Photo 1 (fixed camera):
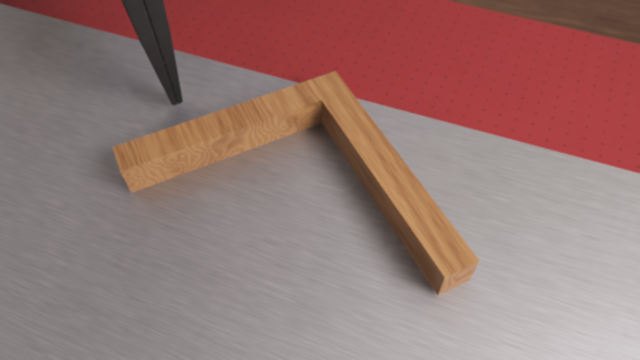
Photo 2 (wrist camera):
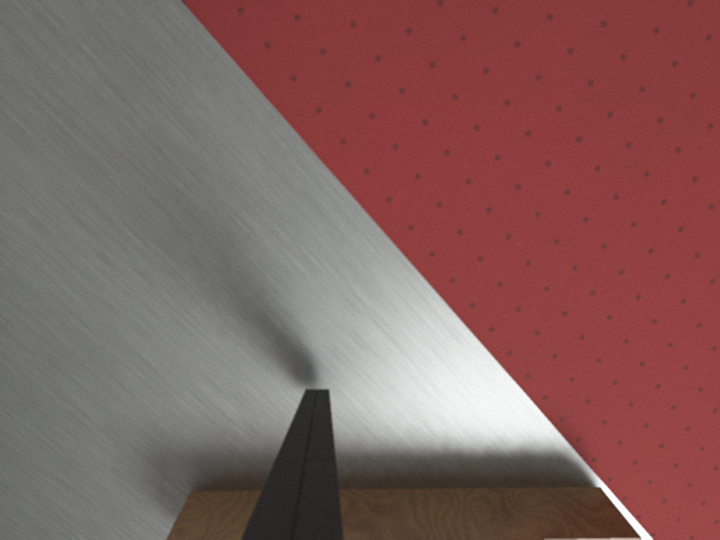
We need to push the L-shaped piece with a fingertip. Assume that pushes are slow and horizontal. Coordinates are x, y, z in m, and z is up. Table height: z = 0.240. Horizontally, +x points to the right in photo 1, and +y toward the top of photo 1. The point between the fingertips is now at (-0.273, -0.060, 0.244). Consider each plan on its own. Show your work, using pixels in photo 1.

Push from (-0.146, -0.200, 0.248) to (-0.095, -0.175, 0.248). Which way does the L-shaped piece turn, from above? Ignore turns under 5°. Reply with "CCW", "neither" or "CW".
Center of mass: (307, 153)
Path: (374, 284) to (466, 241)
Looking along the push, its line passes 0.093 m right of the center of mass.
Pushing on the right turns it counterclockwise.
Answer: CCW

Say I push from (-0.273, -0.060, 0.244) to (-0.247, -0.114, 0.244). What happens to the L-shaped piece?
Center of mass: (307, 153)
Path: (176, 101) to (203, 162)
Looking along the push, its line passes 0.059 m right of the center of mass.
Pushing on the right turns it counterclockwise.
Answer: It slides, and turns counterclockwise by about 10° (seen from above).

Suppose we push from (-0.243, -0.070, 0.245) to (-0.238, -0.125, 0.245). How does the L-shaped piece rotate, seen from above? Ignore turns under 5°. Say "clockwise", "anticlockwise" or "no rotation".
Center of mass: (307, 153)
Path: (217, 111) to (214, 175)
Looking along the push, its line passes 0.057 m right of the center of mass.
Pushing on the right turns it counterclockwise.
Answer: anticlockwise

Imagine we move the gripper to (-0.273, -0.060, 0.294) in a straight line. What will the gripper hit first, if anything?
Path of the gripper's tip: (176, 101) to (156, 41)
Height above the table: 0.004 m to 0.054 m
Nothing is in the way.
Answer: Nothing

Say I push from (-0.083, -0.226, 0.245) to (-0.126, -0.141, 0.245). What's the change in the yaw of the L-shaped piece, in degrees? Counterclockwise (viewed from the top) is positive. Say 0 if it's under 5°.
Center of mass: (307, 153)
Path: (509, 337) to (403, 194)
Looking along the push, its line passes 0.038 m right of the center of mass.
Pushing on the right turns it counterclockwise.
Answer: 9
